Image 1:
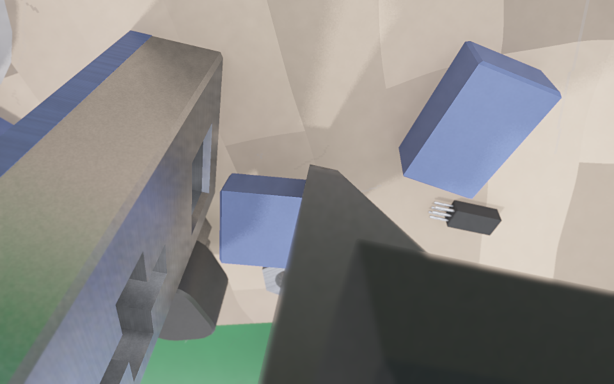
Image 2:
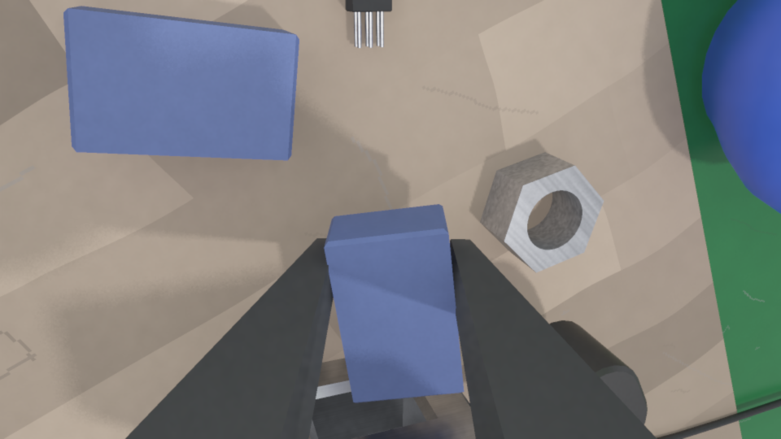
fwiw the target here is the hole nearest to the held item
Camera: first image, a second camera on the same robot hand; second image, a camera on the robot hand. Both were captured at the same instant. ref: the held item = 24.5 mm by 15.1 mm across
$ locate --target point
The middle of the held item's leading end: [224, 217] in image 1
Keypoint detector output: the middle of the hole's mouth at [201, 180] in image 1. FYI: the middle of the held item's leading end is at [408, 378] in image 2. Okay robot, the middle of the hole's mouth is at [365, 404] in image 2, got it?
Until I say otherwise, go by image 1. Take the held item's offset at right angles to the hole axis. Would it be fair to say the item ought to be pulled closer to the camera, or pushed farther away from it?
pulled
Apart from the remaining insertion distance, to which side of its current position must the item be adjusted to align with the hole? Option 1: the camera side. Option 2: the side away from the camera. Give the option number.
1
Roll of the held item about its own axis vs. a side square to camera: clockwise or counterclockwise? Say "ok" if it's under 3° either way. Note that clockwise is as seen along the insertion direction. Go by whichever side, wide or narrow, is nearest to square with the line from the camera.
counterclockwise
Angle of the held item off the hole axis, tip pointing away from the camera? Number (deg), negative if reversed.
4
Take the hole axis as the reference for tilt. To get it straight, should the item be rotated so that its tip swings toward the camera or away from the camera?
Toward the camera
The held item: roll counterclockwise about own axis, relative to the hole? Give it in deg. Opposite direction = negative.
-19
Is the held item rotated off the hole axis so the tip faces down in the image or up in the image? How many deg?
7° down
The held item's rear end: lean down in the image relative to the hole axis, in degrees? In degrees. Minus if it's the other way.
-7
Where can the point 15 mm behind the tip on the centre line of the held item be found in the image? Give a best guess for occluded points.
[271, 221]
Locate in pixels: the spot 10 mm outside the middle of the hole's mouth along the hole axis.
[233, 186]
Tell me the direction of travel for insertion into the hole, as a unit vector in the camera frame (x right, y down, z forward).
[-0.98, -0.20, -0.08]
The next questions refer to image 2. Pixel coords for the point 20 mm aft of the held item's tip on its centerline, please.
[397, 304]
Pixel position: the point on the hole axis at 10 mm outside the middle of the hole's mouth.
[364, 370]
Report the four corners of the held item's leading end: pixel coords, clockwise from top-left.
[361, 365], [454, 356], [460, 392], [357, 402]
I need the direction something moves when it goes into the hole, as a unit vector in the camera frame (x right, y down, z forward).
[0.00, 0.93, 0.38]
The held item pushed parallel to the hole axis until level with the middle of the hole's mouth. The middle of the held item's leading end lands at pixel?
[407, 408]
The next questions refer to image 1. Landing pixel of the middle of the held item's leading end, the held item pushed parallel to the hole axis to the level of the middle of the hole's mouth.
[196, 211]
